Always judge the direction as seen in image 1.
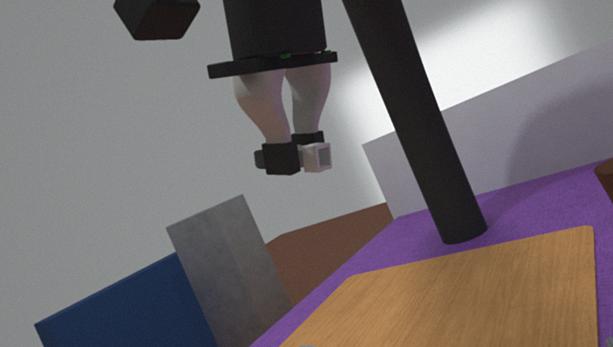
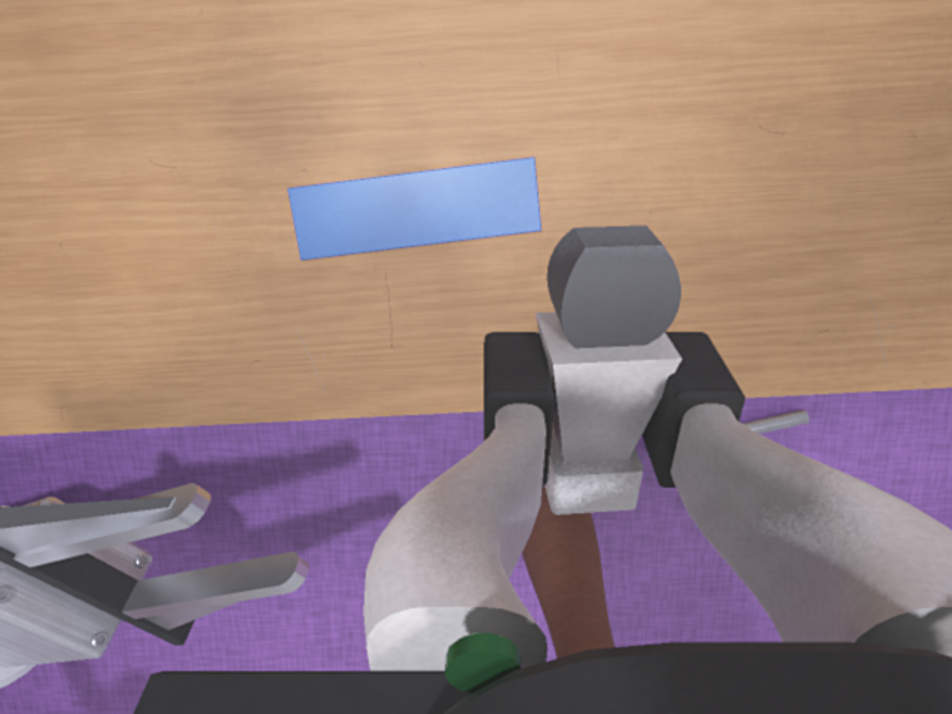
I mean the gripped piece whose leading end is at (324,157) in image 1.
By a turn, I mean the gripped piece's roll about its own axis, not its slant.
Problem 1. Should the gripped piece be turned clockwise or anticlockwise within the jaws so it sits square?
anticlockwise
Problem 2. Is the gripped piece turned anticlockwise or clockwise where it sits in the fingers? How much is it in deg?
clockwise, 5 deg
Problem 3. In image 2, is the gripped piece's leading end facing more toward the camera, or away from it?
away
